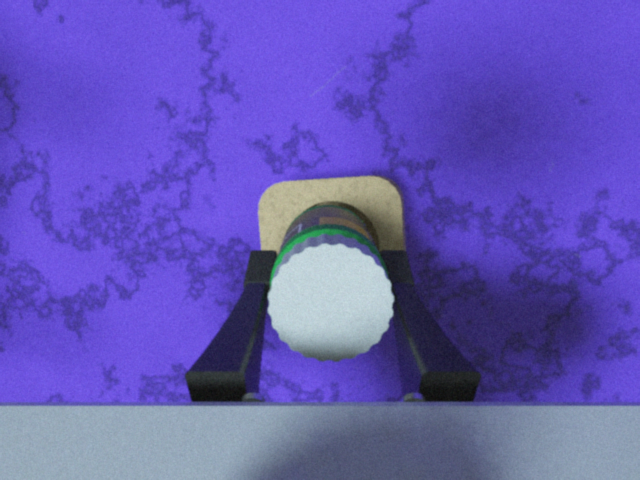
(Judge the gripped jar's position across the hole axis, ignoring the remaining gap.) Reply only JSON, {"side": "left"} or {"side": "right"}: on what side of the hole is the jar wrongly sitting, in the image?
{"side": "left"}

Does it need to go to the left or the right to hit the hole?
right

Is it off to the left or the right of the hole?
left

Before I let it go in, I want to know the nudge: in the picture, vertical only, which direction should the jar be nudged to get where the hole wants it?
Down

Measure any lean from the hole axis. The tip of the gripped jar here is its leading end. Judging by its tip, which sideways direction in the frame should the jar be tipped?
Right

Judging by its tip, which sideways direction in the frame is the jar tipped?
Left

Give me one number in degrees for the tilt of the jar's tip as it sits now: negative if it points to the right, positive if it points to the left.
+12.2°

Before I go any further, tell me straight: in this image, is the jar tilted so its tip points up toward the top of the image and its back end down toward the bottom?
Yes

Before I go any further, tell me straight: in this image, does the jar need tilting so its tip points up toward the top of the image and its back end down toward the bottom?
No
